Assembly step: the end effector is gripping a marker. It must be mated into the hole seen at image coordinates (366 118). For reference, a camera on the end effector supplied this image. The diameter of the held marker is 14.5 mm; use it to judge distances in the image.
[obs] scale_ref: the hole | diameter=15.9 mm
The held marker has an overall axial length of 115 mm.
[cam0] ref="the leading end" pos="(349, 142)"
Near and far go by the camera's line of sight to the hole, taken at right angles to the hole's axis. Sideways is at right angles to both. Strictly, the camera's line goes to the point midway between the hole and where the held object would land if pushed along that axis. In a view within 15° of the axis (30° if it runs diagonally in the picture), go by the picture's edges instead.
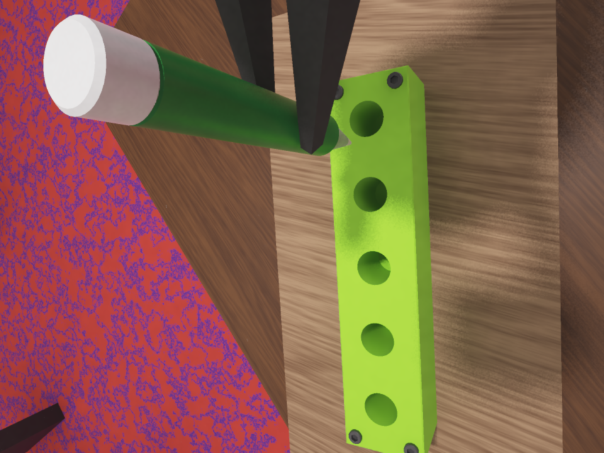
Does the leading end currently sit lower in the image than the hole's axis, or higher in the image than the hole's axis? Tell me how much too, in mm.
lower, 11.6 mm
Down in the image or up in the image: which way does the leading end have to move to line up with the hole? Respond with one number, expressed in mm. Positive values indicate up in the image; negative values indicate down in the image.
11.6
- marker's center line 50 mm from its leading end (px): (288, 125)
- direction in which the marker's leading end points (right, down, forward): [0.47, -0.09, 0.88]
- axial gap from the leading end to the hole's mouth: 18.5 mm
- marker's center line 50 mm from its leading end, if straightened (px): (288, 125)
